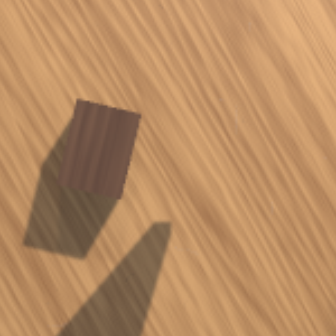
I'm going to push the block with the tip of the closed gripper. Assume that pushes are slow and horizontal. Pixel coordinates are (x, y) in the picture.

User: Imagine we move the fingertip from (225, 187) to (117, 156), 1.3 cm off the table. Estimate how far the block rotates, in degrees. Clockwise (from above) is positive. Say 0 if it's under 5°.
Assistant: 0
